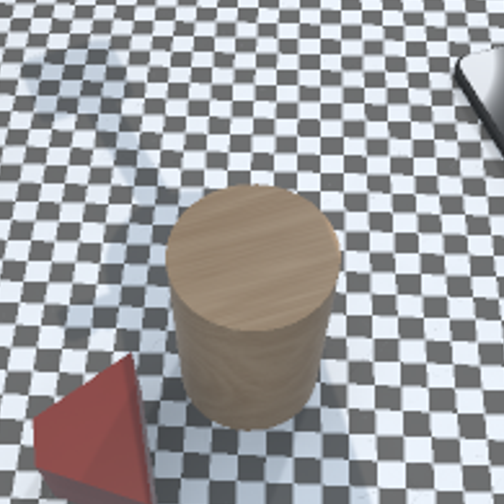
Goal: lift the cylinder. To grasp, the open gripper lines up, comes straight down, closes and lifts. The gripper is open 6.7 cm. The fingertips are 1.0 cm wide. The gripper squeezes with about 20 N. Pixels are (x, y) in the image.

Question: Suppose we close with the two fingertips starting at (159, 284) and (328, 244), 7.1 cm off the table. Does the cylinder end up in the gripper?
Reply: Yes
